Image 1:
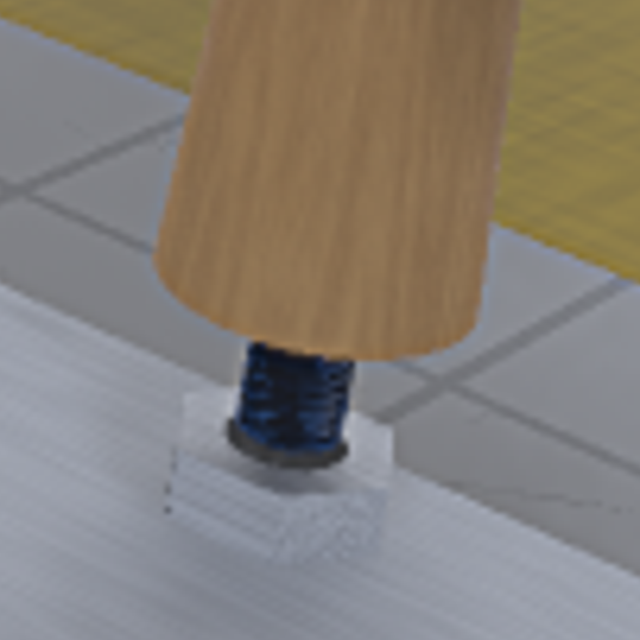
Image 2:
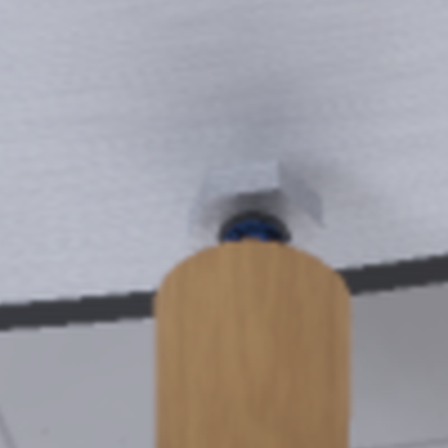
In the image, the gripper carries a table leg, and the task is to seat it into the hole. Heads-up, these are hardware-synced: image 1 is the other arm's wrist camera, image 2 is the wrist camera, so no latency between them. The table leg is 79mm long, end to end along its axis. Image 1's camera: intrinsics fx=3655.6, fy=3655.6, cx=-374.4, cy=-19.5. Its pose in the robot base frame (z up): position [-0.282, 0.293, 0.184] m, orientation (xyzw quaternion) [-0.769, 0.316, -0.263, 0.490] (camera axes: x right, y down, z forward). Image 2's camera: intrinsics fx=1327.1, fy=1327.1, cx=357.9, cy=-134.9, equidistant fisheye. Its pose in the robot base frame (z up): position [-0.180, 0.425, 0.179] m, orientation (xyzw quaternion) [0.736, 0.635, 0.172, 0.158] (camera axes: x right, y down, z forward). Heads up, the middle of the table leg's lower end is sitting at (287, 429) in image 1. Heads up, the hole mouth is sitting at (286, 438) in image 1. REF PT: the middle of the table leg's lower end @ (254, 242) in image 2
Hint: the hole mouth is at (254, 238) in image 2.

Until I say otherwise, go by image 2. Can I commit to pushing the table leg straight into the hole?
Yes. It's lined up and straight, so slide it straight in.
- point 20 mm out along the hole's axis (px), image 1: (331, 193)
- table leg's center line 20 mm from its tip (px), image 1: (333, 182)
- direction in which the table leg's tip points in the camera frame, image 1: [-0.09, 0.92, 0.38]
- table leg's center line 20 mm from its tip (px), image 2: (252, 360)
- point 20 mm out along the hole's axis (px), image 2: (252, 355)
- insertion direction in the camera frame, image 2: [-0.05, -0.45, 0.89]
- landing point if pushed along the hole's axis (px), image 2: (254, 238)
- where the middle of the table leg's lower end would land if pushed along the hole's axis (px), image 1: (286, 438)
